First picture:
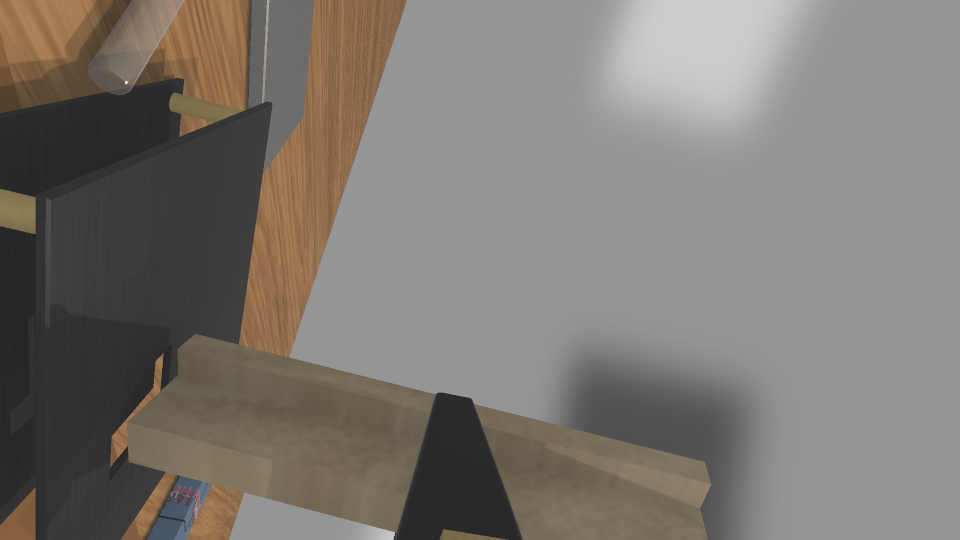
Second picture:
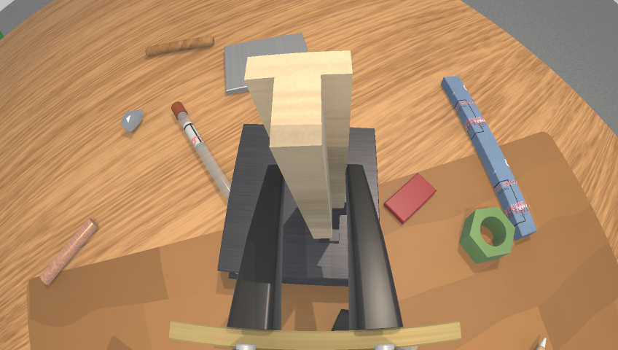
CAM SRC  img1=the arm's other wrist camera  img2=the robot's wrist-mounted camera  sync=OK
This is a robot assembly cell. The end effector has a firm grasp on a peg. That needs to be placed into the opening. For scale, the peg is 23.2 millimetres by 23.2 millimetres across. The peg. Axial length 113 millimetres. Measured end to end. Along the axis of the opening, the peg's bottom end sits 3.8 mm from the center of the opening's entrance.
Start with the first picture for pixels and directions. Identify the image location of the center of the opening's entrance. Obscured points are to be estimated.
(141, 420)

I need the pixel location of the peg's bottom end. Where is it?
(164, 407)

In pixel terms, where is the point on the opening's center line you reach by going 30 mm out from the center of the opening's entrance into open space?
(284, 449)

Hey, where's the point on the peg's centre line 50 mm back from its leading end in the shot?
(393, 466)

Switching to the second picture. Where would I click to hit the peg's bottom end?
(322, 217)

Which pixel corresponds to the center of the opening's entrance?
(329, 221)

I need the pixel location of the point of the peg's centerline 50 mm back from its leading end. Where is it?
(316, 189)

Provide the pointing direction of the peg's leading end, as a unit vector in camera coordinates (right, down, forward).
[0.07, 0.34, 0.94]

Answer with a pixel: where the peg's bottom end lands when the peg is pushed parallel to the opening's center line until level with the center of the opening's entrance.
(322, 219)

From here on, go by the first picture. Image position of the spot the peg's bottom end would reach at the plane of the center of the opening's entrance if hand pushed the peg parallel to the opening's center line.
(145, 403)

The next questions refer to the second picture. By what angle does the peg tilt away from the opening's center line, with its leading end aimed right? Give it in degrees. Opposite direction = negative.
3

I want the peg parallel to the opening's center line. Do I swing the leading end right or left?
left

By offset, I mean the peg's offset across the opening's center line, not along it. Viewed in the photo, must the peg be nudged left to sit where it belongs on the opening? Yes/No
No

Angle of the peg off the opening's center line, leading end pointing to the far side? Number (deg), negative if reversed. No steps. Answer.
9

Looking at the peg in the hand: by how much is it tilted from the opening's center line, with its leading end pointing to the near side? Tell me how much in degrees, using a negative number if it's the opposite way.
-9

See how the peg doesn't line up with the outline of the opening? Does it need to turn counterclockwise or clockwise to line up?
clockwise

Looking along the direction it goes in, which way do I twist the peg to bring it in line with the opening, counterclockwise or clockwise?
Twist it 3° clockwise.

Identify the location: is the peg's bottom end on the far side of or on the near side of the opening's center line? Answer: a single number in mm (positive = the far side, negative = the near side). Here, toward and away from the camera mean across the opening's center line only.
0.9

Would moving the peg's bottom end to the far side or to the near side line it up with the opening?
near side
